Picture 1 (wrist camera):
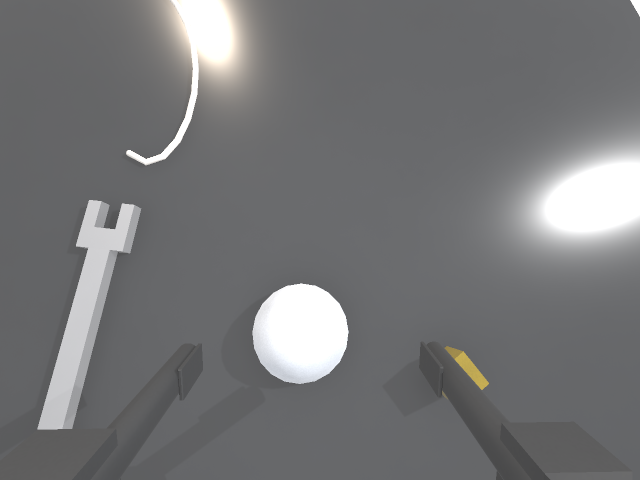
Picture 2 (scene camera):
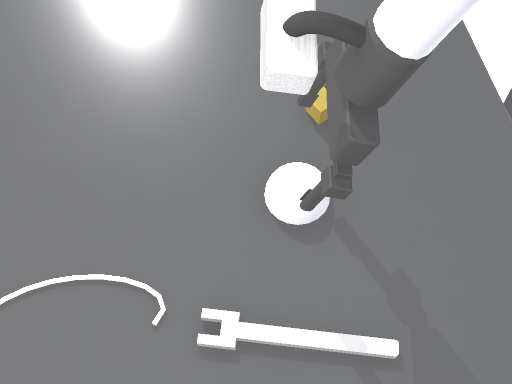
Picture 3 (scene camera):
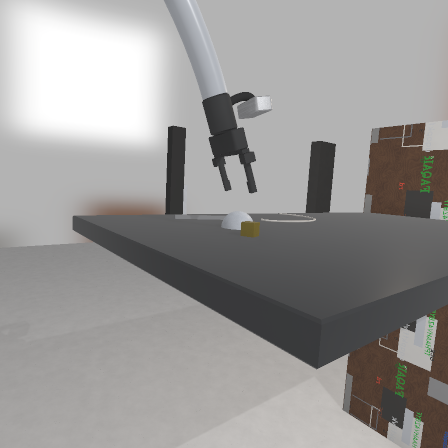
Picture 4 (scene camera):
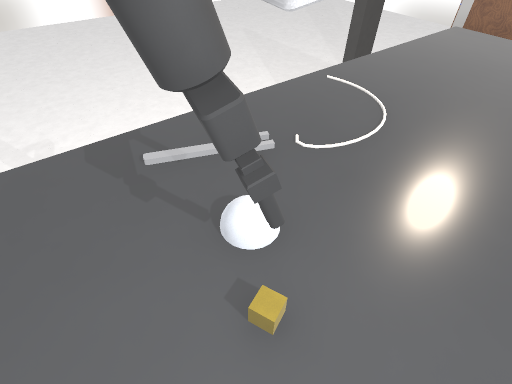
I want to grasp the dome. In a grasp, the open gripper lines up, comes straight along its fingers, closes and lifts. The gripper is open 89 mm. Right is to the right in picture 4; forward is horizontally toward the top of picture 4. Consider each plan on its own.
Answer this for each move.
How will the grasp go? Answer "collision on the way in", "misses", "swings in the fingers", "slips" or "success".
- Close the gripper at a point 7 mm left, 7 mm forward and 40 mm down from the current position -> slips
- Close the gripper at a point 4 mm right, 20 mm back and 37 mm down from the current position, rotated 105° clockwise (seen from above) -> misses
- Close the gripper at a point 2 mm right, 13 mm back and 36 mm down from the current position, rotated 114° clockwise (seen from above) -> misses
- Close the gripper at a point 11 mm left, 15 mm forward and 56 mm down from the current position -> success
